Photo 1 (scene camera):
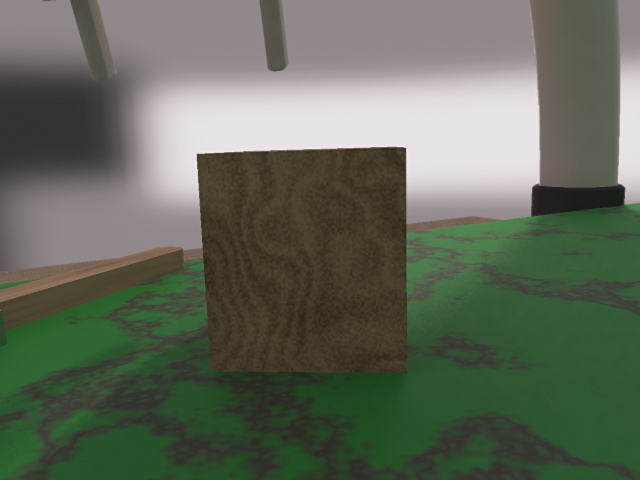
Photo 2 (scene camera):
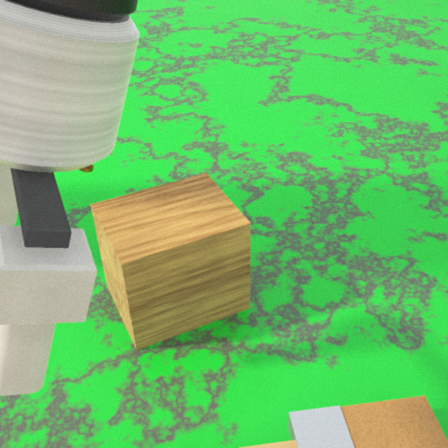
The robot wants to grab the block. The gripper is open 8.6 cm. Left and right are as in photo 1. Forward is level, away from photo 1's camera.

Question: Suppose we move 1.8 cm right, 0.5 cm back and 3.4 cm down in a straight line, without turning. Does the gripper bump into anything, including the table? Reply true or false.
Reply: false
